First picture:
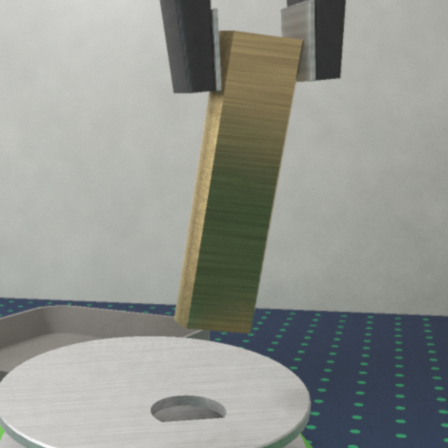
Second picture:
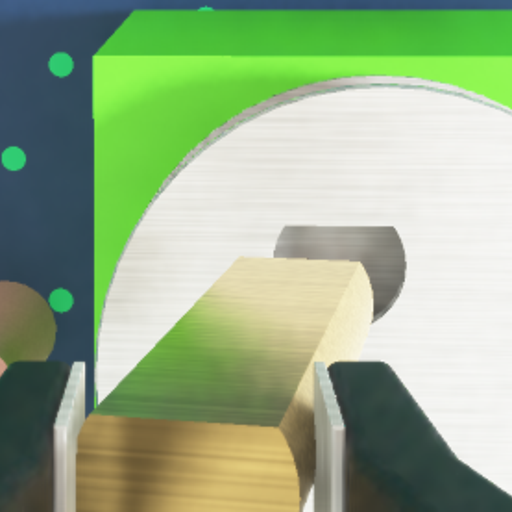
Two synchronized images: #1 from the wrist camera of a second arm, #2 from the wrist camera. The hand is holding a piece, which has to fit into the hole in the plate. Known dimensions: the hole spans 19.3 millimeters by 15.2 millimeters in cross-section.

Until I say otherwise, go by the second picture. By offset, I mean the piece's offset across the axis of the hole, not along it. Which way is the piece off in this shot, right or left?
It's off to the left.
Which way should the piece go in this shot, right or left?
It should go right.
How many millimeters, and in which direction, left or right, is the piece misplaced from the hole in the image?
5.8 mm, left
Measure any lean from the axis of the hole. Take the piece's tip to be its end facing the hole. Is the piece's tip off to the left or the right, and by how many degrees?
The right, 8°
